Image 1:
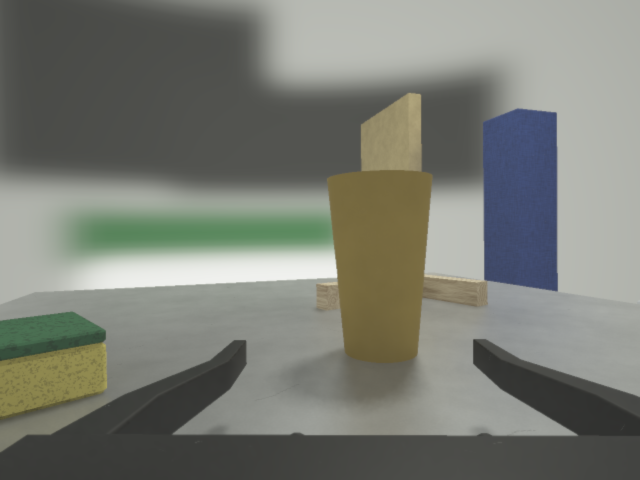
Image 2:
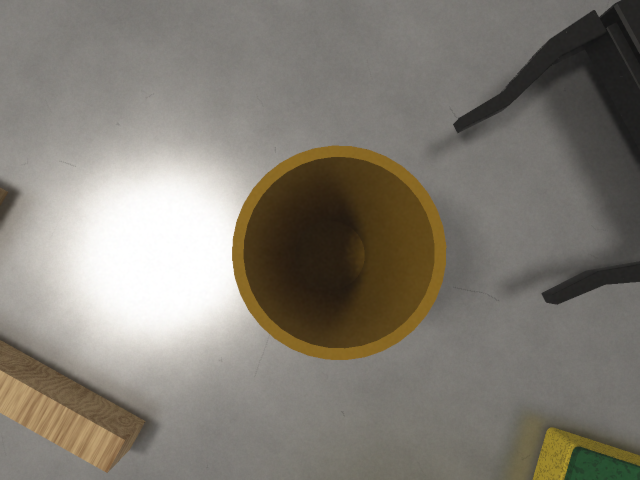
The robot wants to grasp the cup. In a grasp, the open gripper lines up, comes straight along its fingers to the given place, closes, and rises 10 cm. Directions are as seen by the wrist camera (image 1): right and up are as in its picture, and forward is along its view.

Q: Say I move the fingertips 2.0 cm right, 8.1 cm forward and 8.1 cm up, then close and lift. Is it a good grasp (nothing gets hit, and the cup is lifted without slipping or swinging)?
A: Yes
